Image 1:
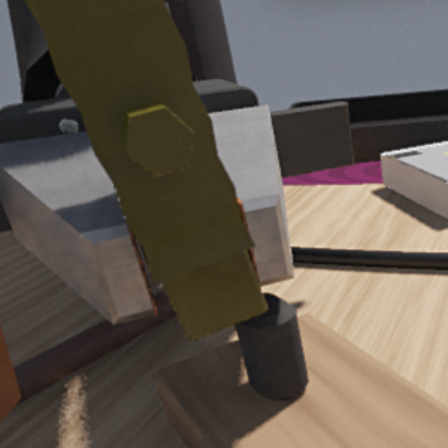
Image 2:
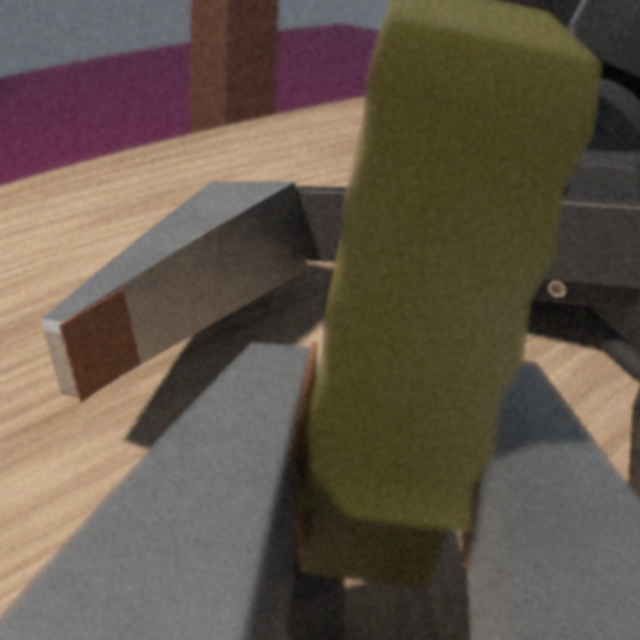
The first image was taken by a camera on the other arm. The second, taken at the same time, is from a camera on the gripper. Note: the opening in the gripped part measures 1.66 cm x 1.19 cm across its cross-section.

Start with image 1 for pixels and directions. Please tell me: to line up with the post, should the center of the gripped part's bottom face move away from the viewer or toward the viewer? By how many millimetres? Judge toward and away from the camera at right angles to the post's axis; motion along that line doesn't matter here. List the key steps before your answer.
Image 1: leading end at [218, 307], post at [262, 304]
Image 2: leading end at [368, 522], post at [297, 542]
Let g be the gap along the axis, d the offset away from image 1's camera, and s the offset to the right in image 1
s ≈ -8.4 mm
In image 1 it looks 1.0 mm out along the axis: 0.91 g + 0.42 d + 0.02 s = 1.0
In image 2 it looks 2.2 mm out along the axis: 0.71 g - 0.68 d + 0.2 s = 2.2
Solving: g = 2.6 mm, d = -2.9 mm
So: Away, 2.9 mm
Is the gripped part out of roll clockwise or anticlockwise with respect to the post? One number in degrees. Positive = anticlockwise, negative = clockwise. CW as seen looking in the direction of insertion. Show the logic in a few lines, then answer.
Across its leading end, its midline runs from [180, 322] to [255, 293]
Matched to the post, that would run from [182, 325] to [253, 291]
So it's rolled about 9° clockwise
So: -9
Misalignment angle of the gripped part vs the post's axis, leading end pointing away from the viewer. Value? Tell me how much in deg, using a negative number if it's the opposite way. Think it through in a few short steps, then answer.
If it were straight, the gripped part would be seen about 66° from end-on
It's seen about 66° from end-on
Its rear end leans 66 - 66 = 0°
So: 0
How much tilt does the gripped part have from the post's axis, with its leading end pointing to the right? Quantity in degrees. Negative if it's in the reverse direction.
7
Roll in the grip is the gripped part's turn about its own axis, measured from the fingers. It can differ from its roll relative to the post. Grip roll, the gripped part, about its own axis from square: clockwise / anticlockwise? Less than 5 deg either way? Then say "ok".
ok
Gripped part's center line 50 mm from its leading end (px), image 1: [104, 29]
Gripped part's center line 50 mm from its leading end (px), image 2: [454, 133]
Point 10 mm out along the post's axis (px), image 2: [295, 482]
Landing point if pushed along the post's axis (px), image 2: [368, 536]
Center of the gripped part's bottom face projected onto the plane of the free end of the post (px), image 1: [221, 319]
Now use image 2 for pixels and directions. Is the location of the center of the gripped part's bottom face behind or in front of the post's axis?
Behind
